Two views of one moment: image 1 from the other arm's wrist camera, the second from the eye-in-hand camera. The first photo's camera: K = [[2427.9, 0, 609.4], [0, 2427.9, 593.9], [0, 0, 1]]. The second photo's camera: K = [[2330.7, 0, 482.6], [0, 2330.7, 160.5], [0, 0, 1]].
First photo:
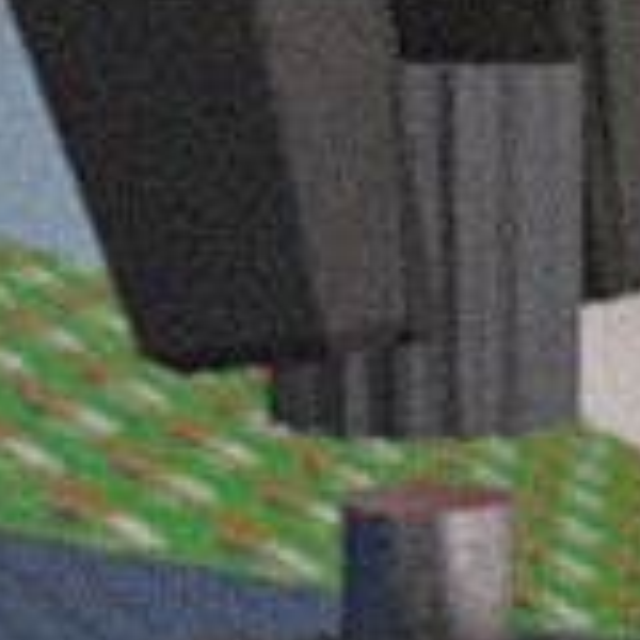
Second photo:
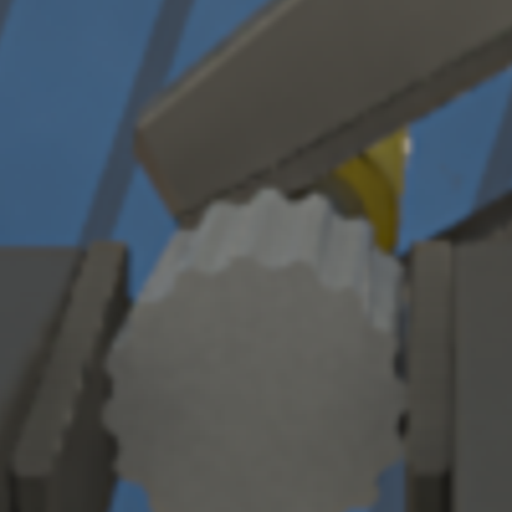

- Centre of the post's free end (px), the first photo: [425, 497]
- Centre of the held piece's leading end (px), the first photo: [423, 415]
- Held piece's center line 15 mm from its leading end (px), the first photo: [418, 117]
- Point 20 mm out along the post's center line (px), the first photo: [418, 102]
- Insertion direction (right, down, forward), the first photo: [0.00, 0.97, 0.23]
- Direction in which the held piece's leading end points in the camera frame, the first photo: [0.00, 0.97, 0.23]
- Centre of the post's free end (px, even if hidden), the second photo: [283, 306]
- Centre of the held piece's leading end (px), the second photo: [278, 323]
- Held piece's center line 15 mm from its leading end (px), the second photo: [259, 393]
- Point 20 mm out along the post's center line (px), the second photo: [258, 396]
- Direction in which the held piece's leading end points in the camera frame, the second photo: [-0.02, -0.18, 0.98]
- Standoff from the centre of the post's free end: 0.42 cm
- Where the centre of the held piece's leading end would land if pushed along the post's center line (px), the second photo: [283, 306]
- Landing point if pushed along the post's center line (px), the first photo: [425, 497]

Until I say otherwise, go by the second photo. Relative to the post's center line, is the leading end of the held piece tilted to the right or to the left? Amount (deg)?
0.0 degrees
